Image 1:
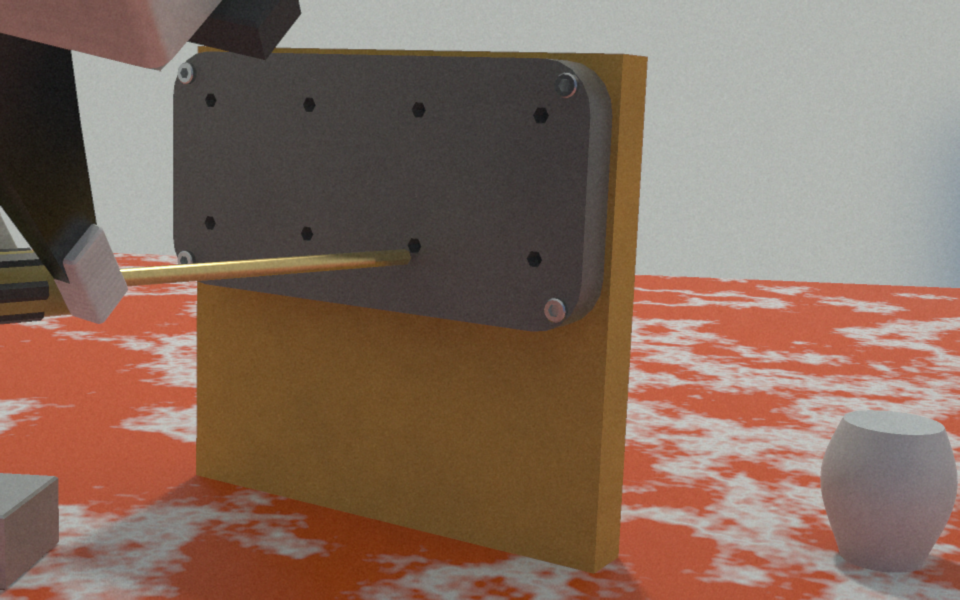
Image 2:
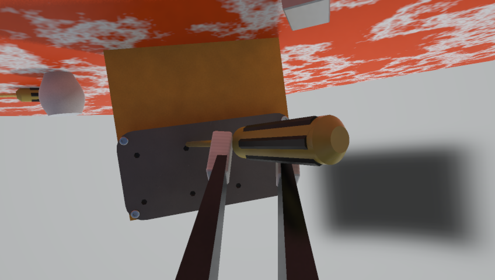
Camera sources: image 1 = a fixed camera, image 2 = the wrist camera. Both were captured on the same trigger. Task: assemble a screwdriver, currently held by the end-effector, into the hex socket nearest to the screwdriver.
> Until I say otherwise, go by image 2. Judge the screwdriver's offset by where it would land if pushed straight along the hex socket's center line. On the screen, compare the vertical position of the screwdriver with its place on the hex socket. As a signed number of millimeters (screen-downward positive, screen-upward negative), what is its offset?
-2.8 mm
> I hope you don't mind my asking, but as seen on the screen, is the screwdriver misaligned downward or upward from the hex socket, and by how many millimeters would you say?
Upward, 2.8 mm
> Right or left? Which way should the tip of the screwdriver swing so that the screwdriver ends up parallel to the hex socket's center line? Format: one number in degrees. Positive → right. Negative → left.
19.4
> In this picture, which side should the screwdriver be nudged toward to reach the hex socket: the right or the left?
It should be nudged toward the left.
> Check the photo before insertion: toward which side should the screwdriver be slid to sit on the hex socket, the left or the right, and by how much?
The left, 1.2 mm
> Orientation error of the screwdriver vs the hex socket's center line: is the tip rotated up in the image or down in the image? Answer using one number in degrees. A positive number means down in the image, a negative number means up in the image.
3.2
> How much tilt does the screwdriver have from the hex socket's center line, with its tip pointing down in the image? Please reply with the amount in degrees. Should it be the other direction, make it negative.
3.2
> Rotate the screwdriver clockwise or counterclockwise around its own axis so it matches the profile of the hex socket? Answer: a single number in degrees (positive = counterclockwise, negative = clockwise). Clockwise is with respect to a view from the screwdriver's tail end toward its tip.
10.2
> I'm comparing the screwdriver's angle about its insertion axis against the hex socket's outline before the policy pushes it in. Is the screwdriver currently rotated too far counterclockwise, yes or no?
No.
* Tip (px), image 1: (407, 256)
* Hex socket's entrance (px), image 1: (414, 245)
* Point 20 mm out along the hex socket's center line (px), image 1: (362, 253)
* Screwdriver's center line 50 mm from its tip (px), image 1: (208, 271)
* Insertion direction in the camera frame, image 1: [0.52, -0.12, 0.85]
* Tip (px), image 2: (187, 144)
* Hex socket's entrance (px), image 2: (186, 148)
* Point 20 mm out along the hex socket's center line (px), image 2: (184, 150)
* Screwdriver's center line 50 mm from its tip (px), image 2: (217, 143)
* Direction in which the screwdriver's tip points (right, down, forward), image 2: [-0.50, 0.03, 0.87]
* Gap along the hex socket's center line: 0.7 mm
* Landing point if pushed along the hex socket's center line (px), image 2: (188, 144)
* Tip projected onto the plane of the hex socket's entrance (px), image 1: (408, 256)
